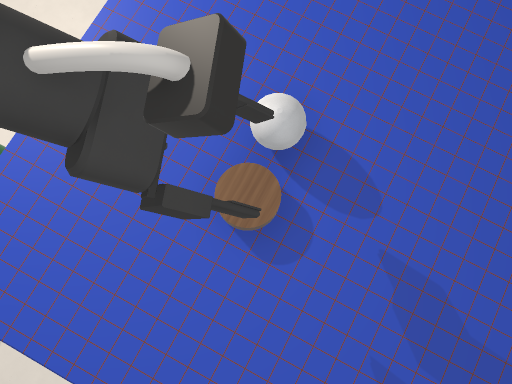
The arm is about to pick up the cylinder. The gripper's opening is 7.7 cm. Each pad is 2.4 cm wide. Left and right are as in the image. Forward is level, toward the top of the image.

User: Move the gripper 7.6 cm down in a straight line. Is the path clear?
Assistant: No.
